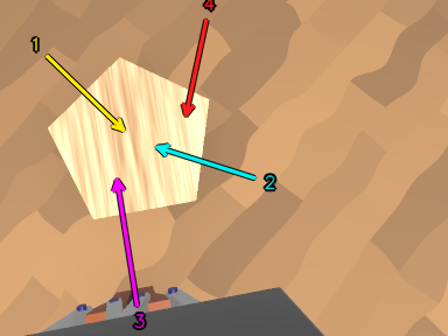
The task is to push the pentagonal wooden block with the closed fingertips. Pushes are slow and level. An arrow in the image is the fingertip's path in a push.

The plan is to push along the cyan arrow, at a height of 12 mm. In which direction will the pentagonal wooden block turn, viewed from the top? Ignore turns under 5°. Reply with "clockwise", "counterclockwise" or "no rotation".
no rotation
